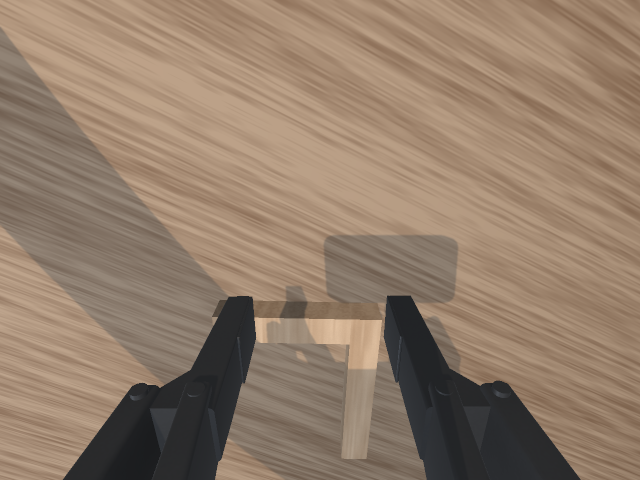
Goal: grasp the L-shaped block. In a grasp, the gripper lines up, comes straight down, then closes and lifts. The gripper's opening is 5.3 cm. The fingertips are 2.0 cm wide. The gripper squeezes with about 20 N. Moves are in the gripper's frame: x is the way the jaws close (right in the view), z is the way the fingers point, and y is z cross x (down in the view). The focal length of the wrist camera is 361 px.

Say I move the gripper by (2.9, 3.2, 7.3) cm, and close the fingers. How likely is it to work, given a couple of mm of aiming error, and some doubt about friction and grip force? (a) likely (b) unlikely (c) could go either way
b

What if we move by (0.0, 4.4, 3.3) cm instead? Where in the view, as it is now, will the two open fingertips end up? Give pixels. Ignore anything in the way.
(270, 349) and (369, 349)

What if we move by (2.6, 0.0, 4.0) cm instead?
(318, 270) and (422, 270)

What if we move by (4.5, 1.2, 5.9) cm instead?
(351, 274) and (445, 274)

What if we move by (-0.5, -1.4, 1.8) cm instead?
(247, 266) and (369, 265)

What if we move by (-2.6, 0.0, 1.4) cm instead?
(200, 299) and (320, 298)

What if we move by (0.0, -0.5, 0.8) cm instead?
(257, 296) and (382, 295)

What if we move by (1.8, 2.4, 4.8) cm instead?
(304, 301) and (399, 301)

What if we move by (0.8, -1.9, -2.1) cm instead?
(265, 307) and (425, 306)
